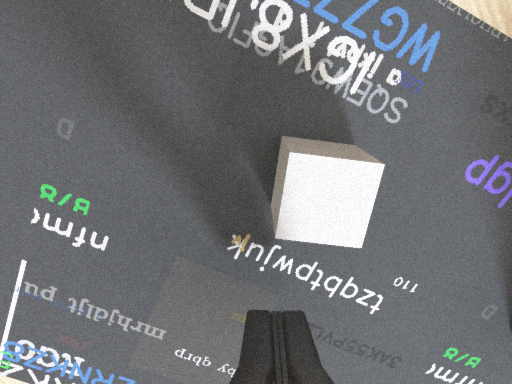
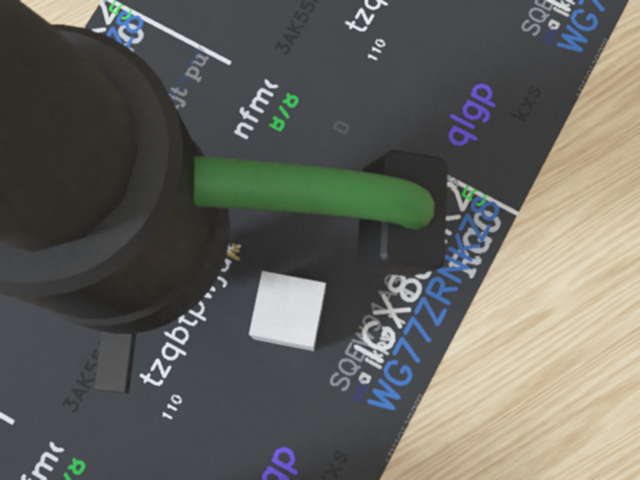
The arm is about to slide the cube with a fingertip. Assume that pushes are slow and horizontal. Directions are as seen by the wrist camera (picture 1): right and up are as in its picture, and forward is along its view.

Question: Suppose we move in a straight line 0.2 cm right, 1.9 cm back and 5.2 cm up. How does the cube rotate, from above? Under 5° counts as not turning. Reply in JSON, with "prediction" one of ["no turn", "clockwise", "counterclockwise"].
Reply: {"prediction": "clockwise"}

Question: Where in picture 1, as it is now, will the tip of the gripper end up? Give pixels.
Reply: (285, 192)

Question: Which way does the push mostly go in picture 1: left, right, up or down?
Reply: up

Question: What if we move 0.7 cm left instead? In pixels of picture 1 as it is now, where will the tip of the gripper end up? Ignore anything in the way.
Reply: (258, 320)

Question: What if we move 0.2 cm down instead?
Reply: (275, 325)
